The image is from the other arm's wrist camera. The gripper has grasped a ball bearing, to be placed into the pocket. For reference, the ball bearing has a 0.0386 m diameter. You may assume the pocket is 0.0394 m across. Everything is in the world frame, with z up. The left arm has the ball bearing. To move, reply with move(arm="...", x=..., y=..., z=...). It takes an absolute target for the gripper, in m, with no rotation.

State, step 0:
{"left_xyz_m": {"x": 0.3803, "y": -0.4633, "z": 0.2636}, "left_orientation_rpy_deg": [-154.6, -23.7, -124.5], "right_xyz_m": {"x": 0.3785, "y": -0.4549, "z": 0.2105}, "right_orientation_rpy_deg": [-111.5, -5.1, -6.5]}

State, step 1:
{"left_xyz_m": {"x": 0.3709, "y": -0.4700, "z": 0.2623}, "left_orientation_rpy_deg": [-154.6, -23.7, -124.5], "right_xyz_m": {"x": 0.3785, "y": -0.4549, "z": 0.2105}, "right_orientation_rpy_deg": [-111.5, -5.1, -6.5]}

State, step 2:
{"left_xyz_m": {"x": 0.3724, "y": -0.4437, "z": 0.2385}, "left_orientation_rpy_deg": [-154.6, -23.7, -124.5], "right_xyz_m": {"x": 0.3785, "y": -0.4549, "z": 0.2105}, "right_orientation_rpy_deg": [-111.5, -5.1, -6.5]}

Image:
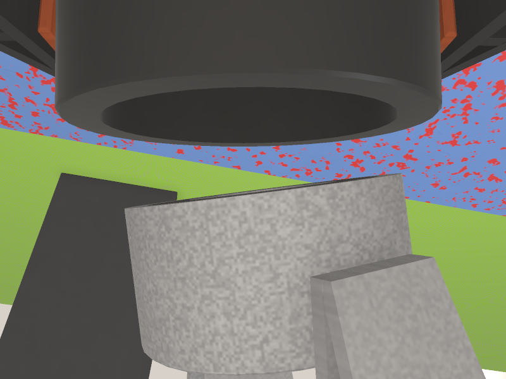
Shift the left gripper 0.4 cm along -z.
move(arm="left", x=0.3724, y=-0.4437, z=0.2345)
